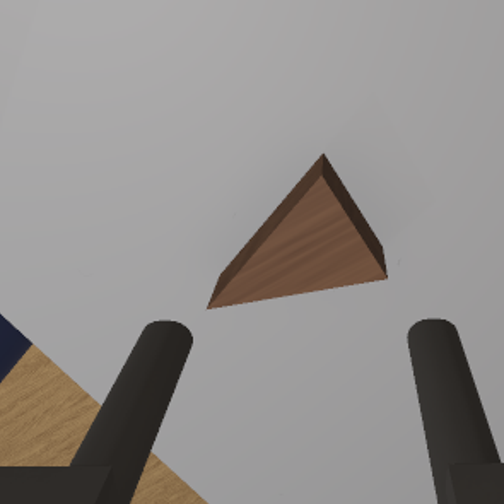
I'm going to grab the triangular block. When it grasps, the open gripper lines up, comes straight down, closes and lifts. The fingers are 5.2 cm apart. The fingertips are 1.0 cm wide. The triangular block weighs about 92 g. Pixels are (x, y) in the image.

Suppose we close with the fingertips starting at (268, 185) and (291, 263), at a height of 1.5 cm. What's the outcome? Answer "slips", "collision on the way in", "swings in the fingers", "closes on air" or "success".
collision on the way in
